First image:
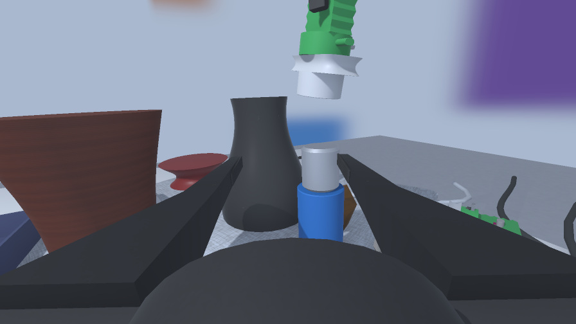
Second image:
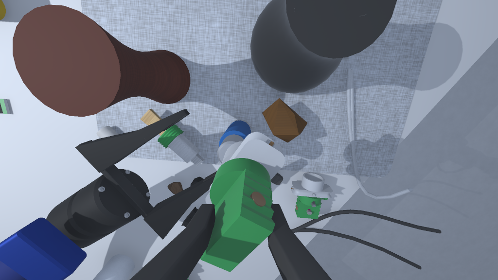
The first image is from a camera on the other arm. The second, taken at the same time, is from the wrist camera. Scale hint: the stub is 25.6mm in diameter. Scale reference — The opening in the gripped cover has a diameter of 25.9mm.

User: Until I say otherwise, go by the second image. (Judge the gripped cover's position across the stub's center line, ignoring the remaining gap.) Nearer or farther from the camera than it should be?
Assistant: nearer

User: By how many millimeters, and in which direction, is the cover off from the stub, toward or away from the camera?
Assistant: 12 mm toward the camera

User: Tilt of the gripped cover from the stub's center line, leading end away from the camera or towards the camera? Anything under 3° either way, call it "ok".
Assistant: towards

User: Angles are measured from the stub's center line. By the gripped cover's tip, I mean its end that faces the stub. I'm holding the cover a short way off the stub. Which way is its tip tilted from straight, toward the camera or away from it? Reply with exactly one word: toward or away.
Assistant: toward
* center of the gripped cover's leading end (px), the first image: x=318, y=96
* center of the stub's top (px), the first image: x=320, y=145
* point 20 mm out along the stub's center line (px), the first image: x=320, y=115
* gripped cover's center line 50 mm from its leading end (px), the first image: x=329, y=13
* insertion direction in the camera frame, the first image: [0.04, 0.96, 0.26]
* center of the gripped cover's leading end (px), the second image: x=245, y=160
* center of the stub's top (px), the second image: x=230, y=155
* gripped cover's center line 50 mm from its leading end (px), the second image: x=238, y=215
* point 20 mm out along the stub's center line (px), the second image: x=227, y=164
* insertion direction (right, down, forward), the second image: [0.00, -0.25, 0.97]
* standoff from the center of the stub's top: 32 mm
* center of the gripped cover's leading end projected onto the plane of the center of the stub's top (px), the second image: x=247, y=146
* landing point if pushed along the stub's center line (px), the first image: x=318, y=141

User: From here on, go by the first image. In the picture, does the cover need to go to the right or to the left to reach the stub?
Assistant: It needs to go to the right.

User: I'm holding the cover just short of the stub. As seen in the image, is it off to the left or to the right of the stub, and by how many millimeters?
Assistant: To the left, 1 mm

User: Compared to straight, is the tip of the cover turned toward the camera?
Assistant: No

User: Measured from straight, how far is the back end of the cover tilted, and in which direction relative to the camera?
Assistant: 5°, toward the camera
